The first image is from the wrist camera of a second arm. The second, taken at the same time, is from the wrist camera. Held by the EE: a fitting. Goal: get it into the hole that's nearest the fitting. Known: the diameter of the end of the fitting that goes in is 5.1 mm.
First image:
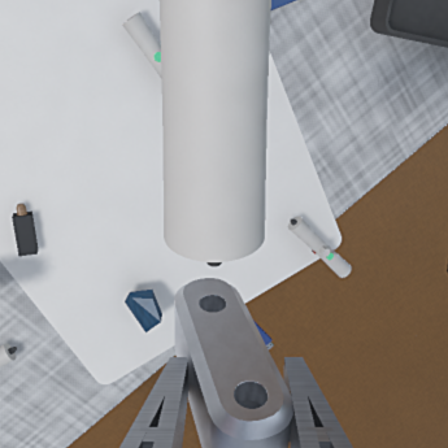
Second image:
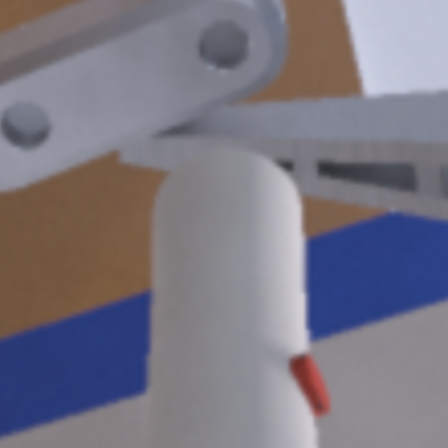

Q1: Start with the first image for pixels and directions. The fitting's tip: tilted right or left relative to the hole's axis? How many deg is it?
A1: Right, 1°
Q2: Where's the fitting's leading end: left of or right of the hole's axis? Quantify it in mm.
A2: Left, 7.0 mm
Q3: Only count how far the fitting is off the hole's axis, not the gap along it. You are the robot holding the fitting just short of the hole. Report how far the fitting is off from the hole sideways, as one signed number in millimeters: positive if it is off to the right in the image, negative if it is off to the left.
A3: -7.0 mm
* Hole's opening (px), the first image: (250, 394)
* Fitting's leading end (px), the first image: (214, 262)
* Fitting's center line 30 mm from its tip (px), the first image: (215, 49)
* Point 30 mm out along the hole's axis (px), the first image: (264, 246)
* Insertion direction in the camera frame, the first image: [-0.05, 0.88, 0.47]
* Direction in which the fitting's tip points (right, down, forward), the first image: [-0.02, 0.88, 0.47]
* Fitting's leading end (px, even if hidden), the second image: (227, 195)
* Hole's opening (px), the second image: (223, 45)
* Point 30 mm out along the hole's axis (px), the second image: (224, 141)
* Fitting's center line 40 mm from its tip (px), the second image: (229, 423)
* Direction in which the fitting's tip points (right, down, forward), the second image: [-0.01, -0.33, 0.94]
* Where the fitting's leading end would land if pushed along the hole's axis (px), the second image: (226, 103)
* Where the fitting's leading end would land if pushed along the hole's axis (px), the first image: (209, 391)
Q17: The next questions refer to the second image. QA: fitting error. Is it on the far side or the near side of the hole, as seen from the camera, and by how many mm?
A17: Far side, 7.0 mm
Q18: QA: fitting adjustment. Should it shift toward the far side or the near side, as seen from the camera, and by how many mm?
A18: Near side, 7.0 mm
